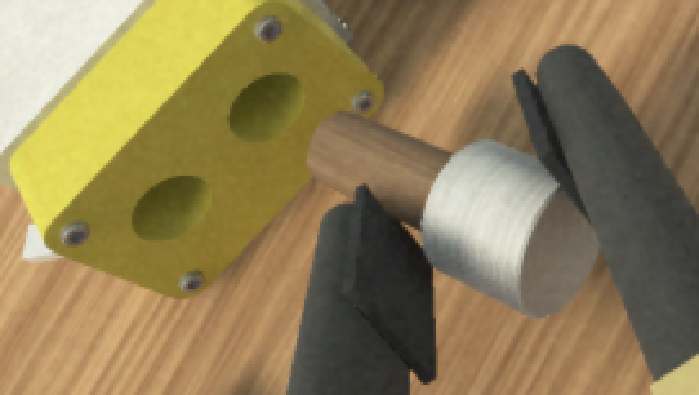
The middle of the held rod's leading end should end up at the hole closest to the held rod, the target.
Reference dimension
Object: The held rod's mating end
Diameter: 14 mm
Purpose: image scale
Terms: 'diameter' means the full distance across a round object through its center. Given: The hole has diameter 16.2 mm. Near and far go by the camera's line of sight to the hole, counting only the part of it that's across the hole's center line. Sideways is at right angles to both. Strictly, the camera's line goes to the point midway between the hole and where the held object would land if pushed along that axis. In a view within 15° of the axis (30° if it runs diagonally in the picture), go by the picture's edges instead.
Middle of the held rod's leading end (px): (336, 147)
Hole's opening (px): (267, 108)
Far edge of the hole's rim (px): (285, 130)
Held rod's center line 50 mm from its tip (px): (564, 249)
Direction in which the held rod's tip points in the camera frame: [-0.73, -0.26, 0.64]
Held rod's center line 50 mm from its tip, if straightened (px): (500, 346)
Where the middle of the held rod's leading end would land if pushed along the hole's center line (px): (290, 91)
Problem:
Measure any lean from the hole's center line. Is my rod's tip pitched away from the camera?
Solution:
Yes.
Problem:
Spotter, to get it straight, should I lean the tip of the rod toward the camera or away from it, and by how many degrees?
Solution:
Toward the camera, 6°
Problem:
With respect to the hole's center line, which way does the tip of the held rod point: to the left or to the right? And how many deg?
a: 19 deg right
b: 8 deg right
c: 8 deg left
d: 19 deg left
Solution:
d
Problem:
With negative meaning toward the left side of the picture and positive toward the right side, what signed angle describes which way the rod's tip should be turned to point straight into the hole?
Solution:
+19°
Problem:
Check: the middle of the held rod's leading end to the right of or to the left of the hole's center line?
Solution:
Right
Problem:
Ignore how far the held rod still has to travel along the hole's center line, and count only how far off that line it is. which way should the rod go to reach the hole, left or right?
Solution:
left
